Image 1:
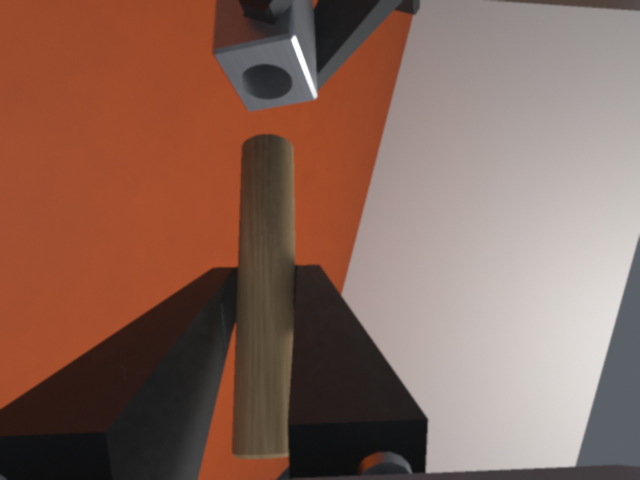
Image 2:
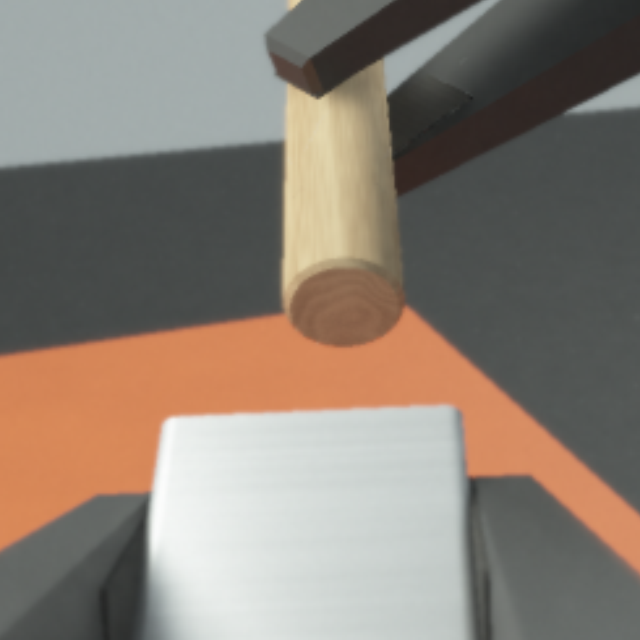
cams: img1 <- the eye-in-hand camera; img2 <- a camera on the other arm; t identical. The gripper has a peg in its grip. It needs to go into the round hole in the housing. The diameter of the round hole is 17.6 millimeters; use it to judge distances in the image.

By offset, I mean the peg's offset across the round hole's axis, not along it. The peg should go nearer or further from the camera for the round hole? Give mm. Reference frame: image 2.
Further, 2 mm.

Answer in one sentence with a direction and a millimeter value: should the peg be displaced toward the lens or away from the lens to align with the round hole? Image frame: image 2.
It should be displaced 2 mm away from the lens.

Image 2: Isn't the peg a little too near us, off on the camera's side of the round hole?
Yes

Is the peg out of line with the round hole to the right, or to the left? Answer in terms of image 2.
right

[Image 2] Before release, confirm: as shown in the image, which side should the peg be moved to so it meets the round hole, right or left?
Left

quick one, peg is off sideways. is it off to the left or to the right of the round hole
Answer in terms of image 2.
to the right

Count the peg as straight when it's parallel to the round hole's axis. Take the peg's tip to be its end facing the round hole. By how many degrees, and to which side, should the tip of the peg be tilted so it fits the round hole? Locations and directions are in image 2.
2° to the left

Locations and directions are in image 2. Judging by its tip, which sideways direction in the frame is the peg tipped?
Right

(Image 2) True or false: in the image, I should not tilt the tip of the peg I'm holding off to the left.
False
